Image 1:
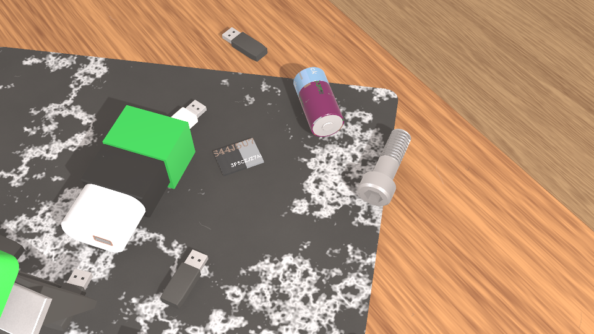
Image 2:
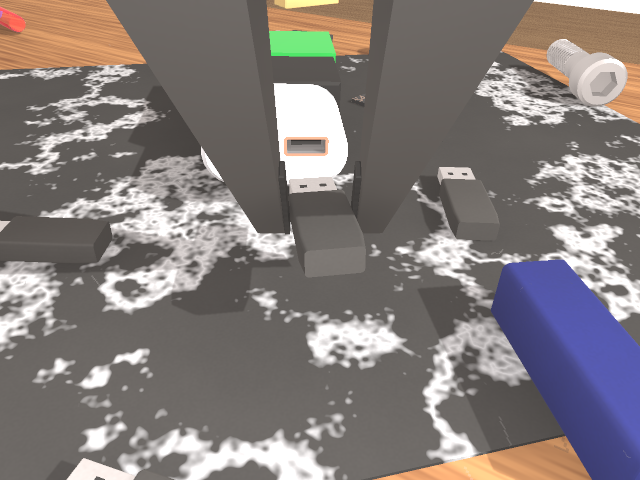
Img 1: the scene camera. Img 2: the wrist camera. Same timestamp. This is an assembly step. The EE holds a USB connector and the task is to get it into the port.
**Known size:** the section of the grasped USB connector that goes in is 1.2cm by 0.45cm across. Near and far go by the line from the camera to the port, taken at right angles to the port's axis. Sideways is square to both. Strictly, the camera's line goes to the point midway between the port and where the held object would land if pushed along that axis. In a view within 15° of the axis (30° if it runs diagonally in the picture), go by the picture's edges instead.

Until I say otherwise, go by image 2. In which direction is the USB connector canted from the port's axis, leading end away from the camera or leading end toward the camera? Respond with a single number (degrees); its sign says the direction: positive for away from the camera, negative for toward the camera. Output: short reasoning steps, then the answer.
Leading end at (310, 184)
30 mm back along its center line: (327, 237)
If it were straight, that would be at (317, 247)
The difference has a component of 8.4 px toward the camera
At about 3.52 px/mm, that's 8.4 / 3.52 = 2.4 mm
Its tail end leans asin(2.4 / 30) = 5° that way, so its leading end points away from the camera
Final answer: +5
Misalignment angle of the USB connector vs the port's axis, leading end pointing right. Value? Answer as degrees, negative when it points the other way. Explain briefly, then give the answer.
Leading end at (310, 184)
30 mm back along its center line: (327, 237)
If it were straight, that would be at (317, 247)
The difference has a component of 10.6 px right
At about 4.31 px/mm, that's 10.6 / 4.31 = 2.5 mm
Its tail end leans asin(2.5 / 30) = 5° that way, so its leading end points left
Final answer: -5
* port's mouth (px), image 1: (102, 240)
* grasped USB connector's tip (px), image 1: (83, 272)
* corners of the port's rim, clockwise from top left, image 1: (93, 236), (110, 241), (111, 245), (95, 239)
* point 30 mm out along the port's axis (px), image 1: (80, 278)
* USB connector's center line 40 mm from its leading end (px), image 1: (54, 325)
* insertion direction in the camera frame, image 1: [0.35, -0.76, 0.54]
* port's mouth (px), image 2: (306, 146)
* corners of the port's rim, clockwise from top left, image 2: (286, 139), (325, 139), (325, 153), (286, 153)
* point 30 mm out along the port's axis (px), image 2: (311, 193)
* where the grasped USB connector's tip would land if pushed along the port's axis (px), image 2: (306, 146)
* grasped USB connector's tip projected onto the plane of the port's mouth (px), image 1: (102, 240)
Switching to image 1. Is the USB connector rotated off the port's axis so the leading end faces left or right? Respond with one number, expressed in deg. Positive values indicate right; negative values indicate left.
-1
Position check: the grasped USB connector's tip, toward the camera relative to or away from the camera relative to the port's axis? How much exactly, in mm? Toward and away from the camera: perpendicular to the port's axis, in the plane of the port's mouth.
away, 0.1 mm
